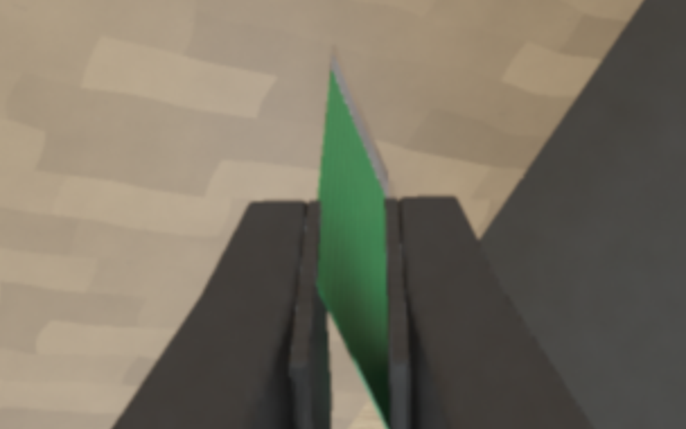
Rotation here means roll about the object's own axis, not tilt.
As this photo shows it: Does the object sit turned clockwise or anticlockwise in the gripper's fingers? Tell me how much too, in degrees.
20 degrees anticlockwise

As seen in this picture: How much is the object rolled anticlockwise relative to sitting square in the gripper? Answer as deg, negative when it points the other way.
+20

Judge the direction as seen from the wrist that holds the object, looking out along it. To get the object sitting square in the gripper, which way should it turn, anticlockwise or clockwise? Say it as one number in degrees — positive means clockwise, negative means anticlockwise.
+20

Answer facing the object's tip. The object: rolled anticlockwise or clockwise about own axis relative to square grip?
clockwise
